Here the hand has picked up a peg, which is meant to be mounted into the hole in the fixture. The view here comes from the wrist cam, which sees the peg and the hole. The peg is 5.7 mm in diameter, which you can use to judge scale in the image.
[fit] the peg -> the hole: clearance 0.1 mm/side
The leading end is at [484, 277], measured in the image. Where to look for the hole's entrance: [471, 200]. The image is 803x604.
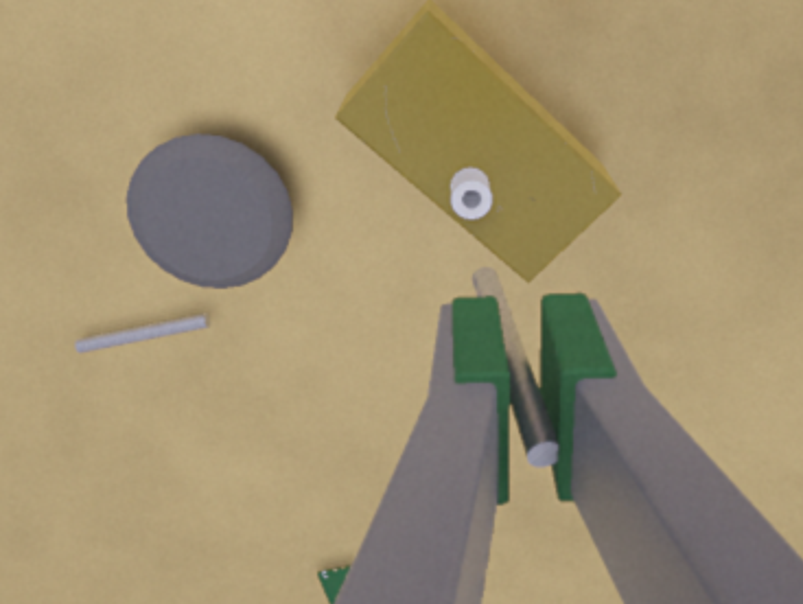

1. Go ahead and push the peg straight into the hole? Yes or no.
No. Tilt the peg's back end 7° left and 10° to the near side, pivoting on its leading end. Shift the peg 0.9 mm left and 6.1 mm to the far side. Then push it straight in.

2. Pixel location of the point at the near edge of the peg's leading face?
[483, 266]

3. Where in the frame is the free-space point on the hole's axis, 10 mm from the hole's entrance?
[473, 212]

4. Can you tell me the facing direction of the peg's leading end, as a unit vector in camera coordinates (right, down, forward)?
[-0.16, -0.55, 0.82]

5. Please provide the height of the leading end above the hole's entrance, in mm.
66.2 mm

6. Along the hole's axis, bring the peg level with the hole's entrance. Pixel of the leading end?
[472, 179]

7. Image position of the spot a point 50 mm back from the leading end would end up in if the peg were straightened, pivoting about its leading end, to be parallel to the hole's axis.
[502, 416]
